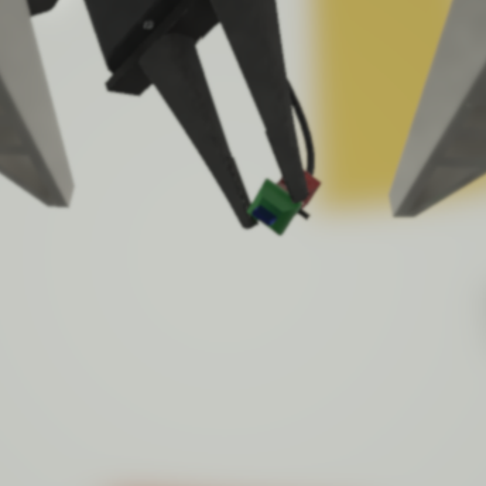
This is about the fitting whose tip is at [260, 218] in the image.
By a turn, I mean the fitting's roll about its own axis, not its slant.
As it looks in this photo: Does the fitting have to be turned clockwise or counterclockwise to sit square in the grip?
clockwise
